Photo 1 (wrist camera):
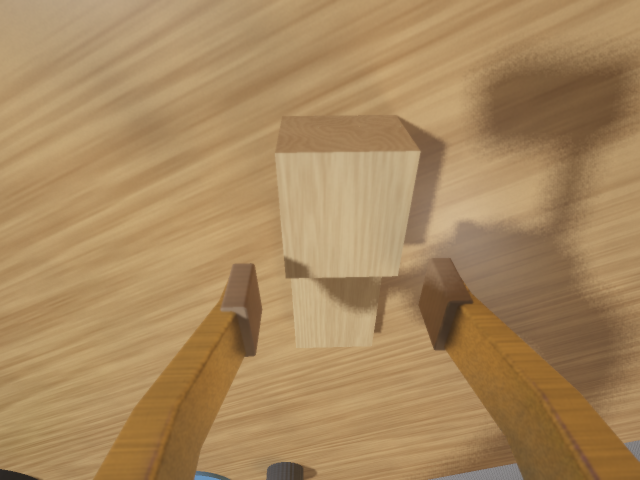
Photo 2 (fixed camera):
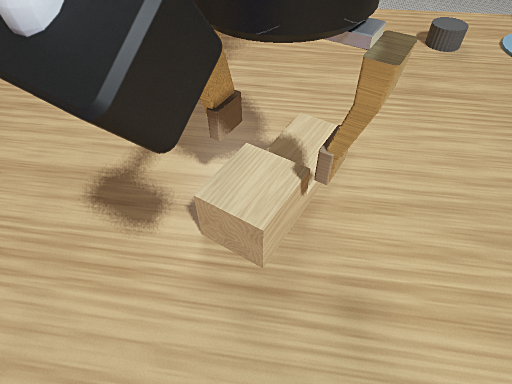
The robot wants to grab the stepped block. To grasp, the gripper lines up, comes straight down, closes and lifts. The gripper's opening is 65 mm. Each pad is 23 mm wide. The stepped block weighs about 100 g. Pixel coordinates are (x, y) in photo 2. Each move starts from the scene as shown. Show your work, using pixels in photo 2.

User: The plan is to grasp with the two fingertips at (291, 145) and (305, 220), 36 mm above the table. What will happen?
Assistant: Way in: clear.
The fingers overlap it by 3 mm from their tips.
They meet a corner or a slope.
That's too steep for friction to hold.
Answer: It slips out as the fingers close.

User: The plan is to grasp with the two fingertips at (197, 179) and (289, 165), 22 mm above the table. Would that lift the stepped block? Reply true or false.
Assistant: Way in: clear.
The fingers overlap it by 17 mm from their tips.
They meet a corner or a slope.
That's too steep for friction to hold.
Answer: false

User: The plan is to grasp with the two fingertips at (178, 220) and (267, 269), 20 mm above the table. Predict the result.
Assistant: Way in: clear.
The fingers overlap it by 19 mm from their tips.
Width at the pads: 47 mm
Once gripped, the pads press on it head-on.
Weight: about 100 g
Center of mass: (273, 183), 53 mm horizontally from the middle of where it's gripped
The pads can hold that.
Answer: It's held firmly, and lifts cleanly.

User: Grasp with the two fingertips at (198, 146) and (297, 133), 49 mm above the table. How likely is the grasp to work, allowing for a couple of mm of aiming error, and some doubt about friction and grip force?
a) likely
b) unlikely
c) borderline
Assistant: Way in: clear.
Between the pads: nothing. They close 9 mm short of it.
Answer: b

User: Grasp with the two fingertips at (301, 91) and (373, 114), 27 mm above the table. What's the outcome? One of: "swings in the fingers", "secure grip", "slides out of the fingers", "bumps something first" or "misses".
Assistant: Way in: clear.
Between the pads: nothing. They close 84 mm to the side of it.
Answer: misses
